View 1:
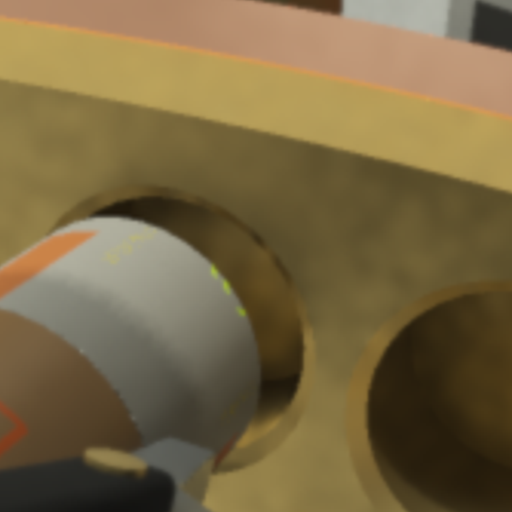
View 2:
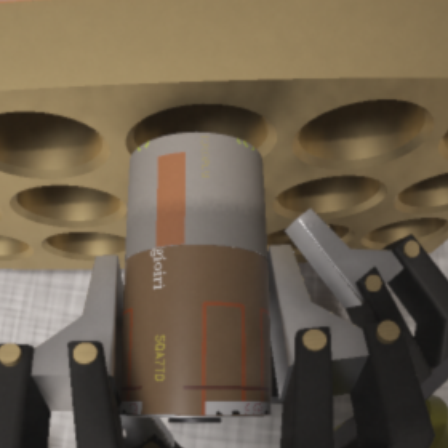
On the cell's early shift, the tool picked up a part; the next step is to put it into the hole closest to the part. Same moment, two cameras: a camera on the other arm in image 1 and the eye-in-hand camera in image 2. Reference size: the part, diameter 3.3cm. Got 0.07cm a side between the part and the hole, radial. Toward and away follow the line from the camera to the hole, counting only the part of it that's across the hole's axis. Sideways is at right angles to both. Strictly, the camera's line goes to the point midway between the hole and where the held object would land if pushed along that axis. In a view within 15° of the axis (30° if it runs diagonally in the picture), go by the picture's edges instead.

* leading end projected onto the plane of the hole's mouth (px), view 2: (195, 142)
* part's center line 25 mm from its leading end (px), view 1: (15, 449)
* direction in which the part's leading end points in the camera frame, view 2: [0.03, -0.89, 0.45]
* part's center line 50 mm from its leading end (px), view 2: (195, 368)
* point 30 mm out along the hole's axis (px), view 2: (206, 257)
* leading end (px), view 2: (196, 163)
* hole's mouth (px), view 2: (201, 143)

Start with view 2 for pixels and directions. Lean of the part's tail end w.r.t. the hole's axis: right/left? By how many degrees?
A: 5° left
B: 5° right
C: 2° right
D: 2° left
D

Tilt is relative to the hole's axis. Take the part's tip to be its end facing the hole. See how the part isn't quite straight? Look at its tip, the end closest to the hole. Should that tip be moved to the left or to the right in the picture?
Left
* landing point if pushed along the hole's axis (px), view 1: (153, 330)
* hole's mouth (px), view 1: (164, 337)
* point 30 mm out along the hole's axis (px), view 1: (39, 457)
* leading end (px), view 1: (132, 349)
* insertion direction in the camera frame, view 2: [0.00, -0.89, 0.45]
